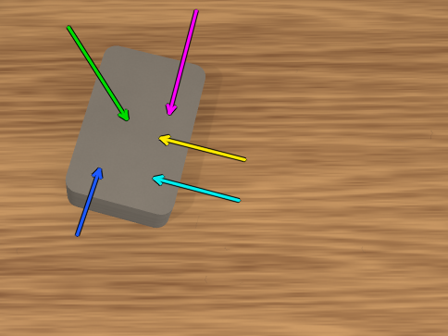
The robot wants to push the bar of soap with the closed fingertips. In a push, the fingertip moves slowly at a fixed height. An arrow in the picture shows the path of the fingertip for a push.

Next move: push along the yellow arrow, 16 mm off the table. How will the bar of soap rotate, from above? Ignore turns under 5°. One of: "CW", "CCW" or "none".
none
